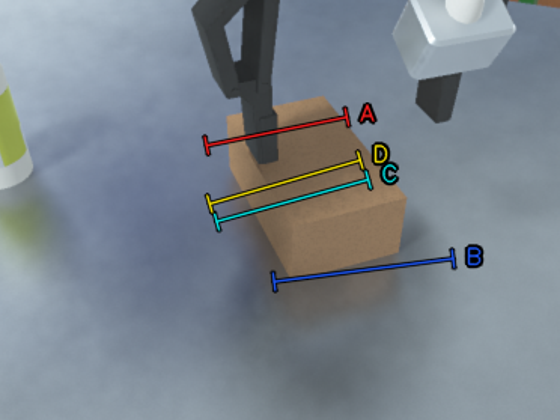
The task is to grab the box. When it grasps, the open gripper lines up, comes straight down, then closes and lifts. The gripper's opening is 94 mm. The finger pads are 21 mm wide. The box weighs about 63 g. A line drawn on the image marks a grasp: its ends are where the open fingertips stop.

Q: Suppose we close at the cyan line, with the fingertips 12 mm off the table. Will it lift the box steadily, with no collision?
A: Yes.
